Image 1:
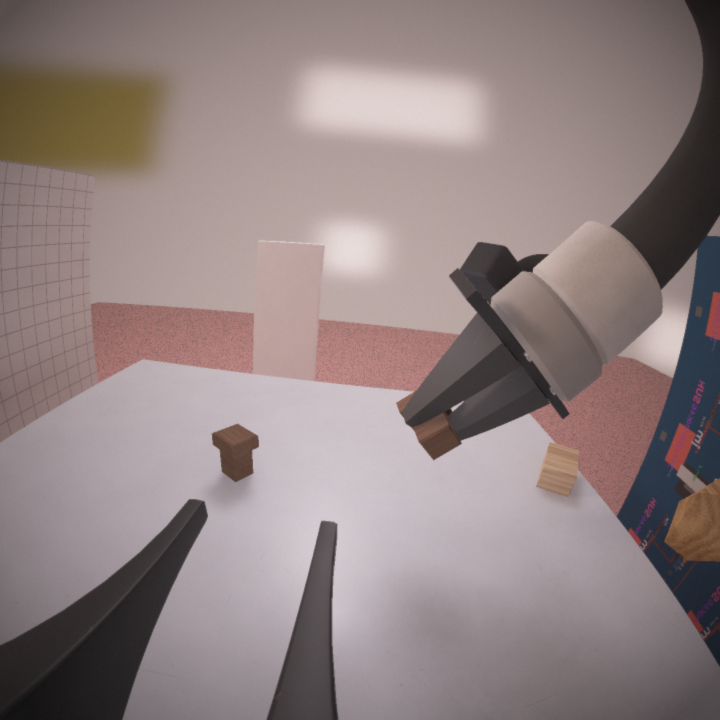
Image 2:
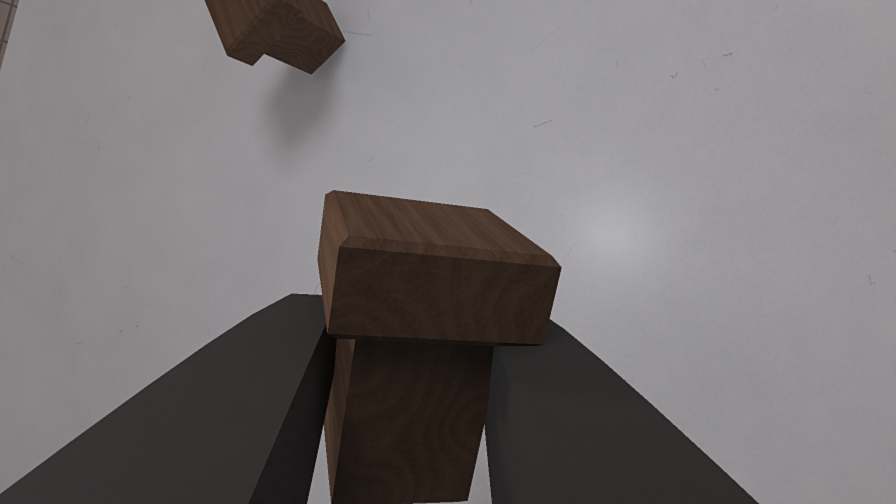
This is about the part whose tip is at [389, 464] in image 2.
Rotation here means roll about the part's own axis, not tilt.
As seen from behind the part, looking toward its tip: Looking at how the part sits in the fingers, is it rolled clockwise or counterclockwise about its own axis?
Counterclockwise
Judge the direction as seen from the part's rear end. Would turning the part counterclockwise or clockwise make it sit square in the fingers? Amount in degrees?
Clockwise, 12.5 deg
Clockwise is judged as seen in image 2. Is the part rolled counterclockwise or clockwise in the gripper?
Counterclockwise
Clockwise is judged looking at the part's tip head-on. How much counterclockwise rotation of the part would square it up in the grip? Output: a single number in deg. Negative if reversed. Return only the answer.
+12.5
